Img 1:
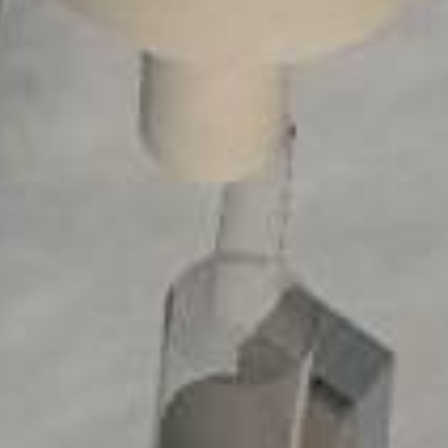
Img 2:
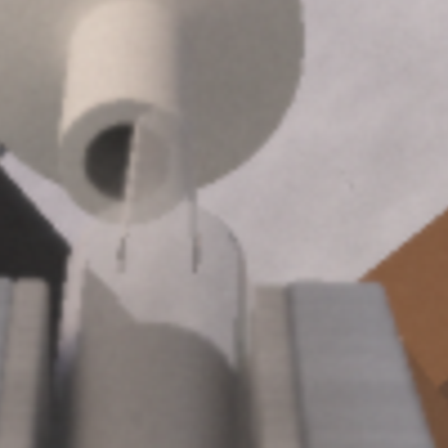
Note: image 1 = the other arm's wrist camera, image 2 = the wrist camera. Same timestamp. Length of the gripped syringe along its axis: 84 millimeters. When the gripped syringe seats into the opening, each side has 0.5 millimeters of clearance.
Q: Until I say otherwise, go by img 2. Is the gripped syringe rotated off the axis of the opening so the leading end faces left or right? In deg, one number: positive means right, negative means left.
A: 1
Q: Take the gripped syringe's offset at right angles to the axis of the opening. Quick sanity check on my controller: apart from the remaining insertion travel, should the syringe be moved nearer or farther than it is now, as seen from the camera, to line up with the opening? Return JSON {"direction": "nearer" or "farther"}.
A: {"direction": "farther"}
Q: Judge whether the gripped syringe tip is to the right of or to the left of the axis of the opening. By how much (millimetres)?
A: Right, 2.9 mm
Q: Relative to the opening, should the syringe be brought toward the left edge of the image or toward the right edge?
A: It should be brought toward the left edge.
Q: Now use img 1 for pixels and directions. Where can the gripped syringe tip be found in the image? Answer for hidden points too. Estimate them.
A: [264, 129]
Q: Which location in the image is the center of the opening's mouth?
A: [211, 123]
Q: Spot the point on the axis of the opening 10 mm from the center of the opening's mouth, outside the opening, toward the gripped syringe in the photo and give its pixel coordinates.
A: [204, 205]
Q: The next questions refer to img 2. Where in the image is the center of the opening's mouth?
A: [126, 162]
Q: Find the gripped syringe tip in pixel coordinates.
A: [163, 134]
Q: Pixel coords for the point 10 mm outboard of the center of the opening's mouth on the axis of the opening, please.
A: [123, 218]
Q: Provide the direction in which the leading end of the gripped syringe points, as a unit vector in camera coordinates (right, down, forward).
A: [0.03, -0.34, 0.94]
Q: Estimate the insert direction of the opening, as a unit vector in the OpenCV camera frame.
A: [0.02, -0.33, 0.94]
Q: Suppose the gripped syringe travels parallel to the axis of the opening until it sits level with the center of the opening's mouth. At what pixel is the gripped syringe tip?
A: [163, 128]
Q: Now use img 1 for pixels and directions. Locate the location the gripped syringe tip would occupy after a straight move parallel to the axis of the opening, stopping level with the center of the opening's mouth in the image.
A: [265, 120]
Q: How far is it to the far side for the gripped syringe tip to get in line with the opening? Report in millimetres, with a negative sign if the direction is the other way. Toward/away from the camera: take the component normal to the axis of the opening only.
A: -0.8
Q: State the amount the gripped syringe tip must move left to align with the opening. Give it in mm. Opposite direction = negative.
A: 4.2
